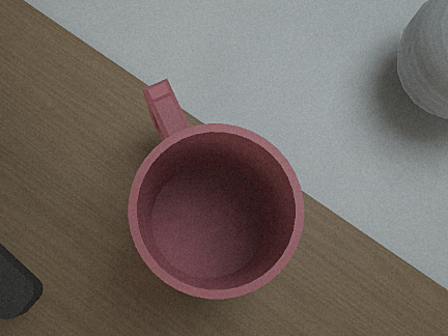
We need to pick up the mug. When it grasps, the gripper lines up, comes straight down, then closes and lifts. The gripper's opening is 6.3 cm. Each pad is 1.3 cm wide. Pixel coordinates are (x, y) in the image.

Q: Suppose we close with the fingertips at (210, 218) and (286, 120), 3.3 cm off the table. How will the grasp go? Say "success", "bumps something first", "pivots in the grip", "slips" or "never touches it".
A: success
